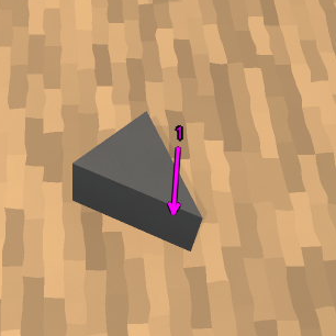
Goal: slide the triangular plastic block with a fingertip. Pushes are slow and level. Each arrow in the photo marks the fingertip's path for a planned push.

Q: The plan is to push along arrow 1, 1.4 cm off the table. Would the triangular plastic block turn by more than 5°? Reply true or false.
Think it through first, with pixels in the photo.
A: The push goes from [178, 148] to [173, 212].
In the photo, it goes mostly down.
The center of mass is at [136, 181].
The push's line passes right of the center of mass.
Pushing down, right of the center of mass, turns it clockwise.
Answer: true
